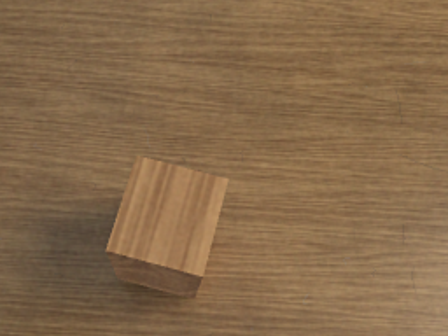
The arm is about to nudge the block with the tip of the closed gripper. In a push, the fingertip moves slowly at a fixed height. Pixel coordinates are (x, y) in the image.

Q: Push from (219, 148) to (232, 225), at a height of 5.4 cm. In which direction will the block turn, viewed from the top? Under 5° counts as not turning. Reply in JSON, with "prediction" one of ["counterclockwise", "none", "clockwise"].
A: {"prediction": "clockwise"}
